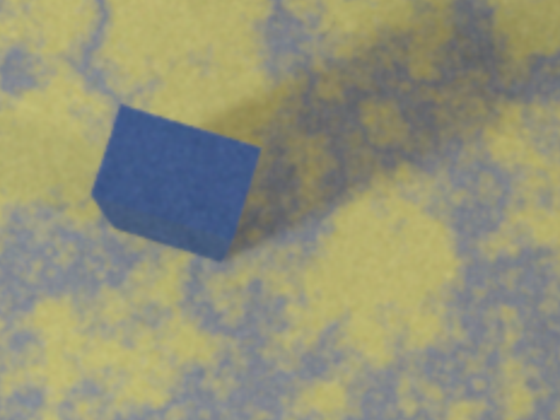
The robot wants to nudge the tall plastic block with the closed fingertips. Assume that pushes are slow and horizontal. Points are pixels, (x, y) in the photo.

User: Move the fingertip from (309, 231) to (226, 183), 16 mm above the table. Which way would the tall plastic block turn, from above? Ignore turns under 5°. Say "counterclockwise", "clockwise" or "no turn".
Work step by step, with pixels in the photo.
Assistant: In the photo, it goes mostly left.
The center of mass is at (177, 193). Projected to the push's height, it's at (178, 204).
The push's line passes above the center of mass.
Pushing left, above the center of mass, turns it counterclockwise.
Answer: counterclockwise
